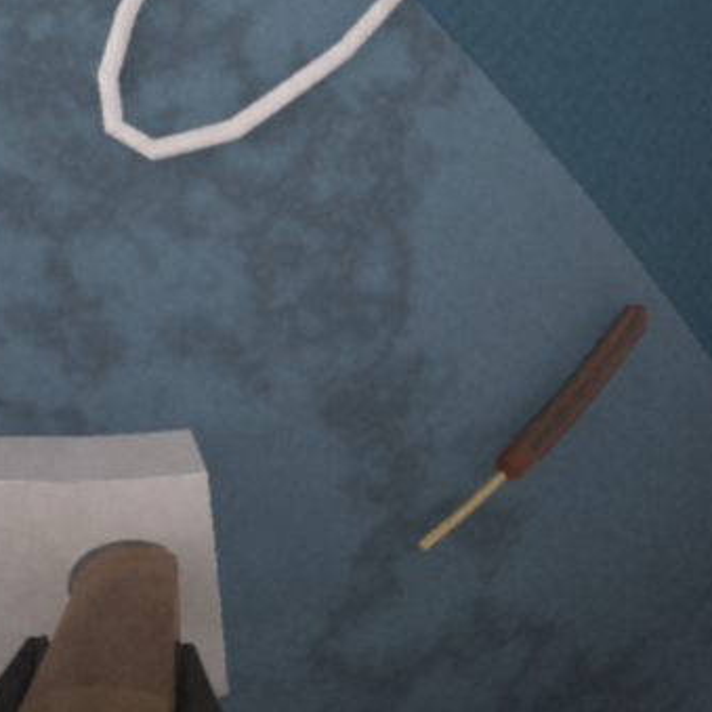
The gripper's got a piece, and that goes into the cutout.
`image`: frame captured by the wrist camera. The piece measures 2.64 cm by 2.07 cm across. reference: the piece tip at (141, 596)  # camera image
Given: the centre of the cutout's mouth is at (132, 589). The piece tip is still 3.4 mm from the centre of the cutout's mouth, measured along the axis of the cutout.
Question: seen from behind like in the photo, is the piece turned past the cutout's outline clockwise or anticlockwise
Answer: clockwise

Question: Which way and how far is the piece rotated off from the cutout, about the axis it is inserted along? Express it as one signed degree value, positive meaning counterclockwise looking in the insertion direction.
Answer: -3°

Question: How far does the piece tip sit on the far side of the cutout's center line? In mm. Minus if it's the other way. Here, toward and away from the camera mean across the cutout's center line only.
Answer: 0

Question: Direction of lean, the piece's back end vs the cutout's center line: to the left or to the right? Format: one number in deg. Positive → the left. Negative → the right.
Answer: +5

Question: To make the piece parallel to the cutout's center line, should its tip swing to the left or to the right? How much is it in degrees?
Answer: left, 5°

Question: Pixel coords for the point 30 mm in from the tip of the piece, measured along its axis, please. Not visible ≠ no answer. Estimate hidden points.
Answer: (126, 675)

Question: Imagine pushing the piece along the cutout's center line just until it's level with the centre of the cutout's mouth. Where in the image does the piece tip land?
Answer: (140, 589)

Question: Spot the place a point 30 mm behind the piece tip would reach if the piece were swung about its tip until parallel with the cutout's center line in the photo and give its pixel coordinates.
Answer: (144, 674)

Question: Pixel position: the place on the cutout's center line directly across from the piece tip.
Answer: (133, 596)
